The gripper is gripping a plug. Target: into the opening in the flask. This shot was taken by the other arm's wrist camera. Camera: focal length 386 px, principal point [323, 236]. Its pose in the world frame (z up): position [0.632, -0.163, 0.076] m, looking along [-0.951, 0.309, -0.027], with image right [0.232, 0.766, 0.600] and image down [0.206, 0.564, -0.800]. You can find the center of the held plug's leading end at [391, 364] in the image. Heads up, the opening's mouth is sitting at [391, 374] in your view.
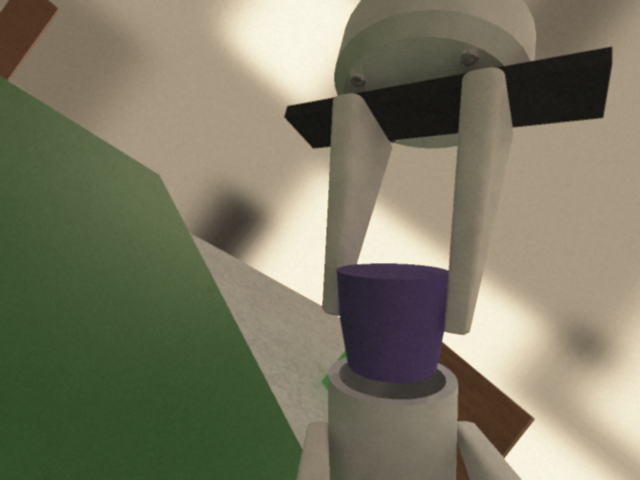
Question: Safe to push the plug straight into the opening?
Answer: Yes. It's lined up and straight, so slide it straight in.

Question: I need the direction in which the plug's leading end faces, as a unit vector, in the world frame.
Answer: [0.15, 0.58, -0.80]

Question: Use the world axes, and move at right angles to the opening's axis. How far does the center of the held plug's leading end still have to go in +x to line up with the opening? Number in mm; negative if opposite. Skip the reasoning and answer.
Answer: 0.0

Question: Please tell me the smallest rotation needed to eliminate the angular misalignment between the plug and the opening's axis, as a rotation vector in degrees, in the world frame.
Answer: [0, 0, 0]

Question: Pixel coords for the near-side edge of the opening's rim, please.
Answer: [390, 399]

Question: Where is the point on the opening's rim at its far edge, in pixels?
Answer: [391, 355]

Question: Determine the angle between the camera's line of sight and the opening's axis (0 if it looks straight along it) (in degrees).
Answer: 67

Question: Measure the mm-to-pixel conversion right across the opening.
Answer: 3.6

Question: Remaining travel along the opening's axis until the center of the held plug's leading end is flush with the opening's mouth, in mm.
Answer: 3.0 mm

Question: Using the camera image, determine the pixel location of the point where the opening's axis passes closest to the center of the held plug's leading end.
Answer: [391, 364]

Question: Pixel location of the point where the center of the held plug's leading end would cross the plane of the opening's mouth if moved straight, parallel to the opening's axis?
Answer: [391, 374]

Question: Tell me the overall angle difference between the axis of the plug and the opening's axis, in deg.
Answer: 0
